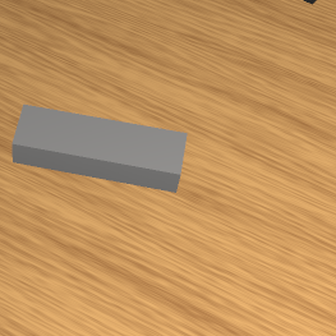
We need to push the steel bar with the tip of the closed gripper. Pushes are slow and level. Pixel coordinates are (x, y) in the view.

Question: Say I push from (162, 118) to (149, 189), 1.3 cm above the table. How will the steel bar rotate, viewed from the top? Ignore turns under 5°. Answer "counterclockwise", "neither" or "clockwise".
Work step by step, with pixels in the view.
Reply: In the view, it goes mostly down.
The center of mass is at (98, 148).
The push's line passes right of the center of mass.
Pushing down, right of the center of mass, turns it clockwise.
Answer: clockwise
